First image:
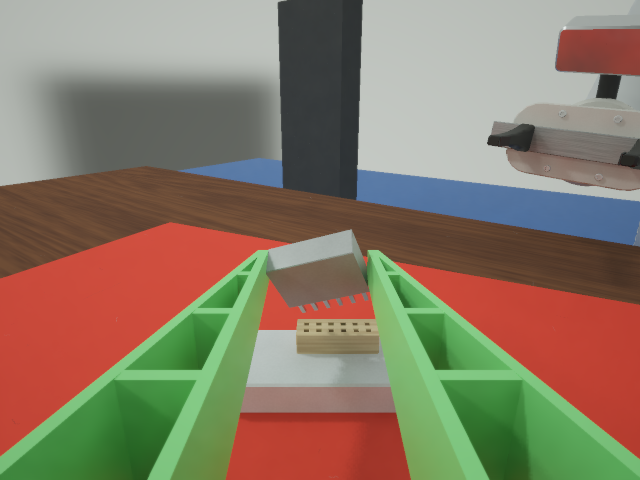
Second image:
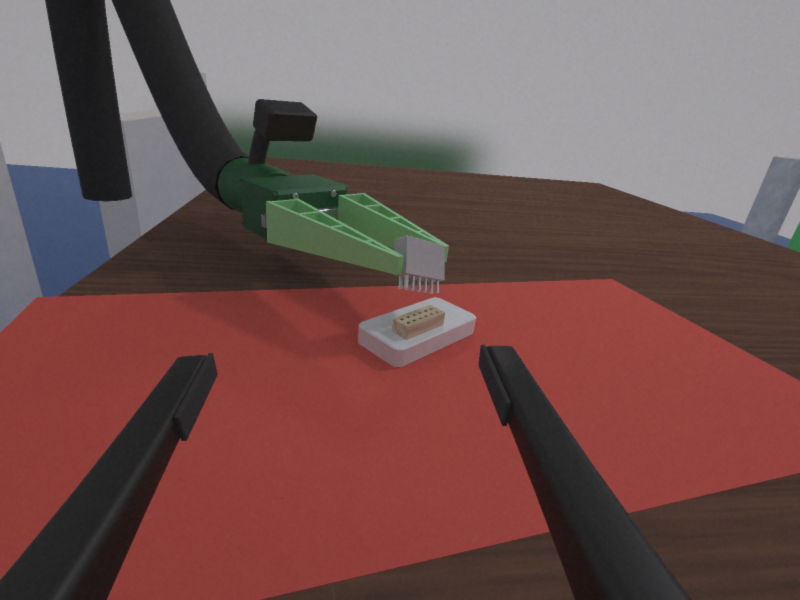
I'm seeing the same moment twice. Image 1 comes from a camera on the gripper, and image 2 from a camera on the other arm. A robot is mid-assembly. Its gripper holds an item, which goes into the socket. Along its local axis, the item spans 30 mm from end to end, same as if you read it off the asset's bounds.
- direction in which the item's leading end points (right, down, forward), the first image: [0.33, 0.66, 0.68]
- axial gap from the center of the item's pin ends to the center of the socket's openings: 14.5 mm
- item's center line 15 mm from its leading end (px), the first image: [322, 276]
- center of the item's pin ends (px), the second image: [419, 290]
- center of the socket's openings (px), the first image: [337, 326]
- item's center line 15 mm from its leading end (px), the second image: [419, 266]

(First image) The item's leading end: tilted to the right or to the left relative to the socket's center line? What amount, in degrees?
18 deg right

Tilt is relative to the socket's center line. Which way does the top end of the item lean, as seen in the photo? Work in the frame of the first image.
Left

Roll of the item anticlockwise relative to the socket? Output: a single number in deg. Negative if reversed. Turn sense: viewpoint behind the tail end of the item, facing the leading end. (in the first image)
-5

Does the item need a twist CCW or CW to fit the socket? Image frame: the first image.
It needs a 5° twist CCW.

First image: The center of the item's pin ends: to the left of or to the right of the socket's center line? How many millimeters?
1.2 mm left
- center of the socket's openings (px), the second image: [419, 315]
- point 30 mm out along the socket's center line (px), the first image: [338, 259]
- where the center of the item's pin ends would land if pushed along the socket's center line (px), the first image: [334, 332]

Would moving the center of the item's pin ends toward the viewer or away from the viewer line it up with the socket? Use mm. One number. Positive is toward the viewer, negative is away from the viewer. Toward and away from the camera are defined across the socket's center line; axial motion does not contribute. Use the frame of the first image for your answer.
-4.1

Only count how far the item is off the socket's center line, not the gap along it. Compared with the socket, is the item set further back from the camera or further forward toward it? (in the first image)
Further forward

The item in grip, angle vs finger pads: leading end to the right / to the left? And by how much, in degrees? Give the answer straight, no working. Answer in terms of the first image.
19 deg right
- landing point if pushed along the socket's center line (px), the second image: [416, 312]
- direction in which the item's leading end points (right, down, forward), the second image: [-0.03, 0.99, -0.13]
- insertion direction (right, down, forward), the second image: [-0.09, 0.90, 0.42]
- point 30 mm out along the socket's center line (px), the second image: [425, 269]
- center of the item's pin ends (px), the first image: [334, 299]

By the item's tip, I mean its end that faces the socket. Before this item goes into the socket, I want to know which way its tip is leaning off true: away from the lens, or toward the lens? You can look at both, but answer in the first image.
Away from the lens

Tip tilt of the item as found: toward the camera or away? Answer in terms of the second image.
As found, the tip is tilted 32° toward the camera.

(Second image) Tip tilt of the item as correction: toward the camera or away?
As correction, the tip should be tilted 32° away from the camera.

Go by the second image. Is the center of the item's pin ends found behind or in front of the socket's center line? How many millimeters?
3.6 mm behind

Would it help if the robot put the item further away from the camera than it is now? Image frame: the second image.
No
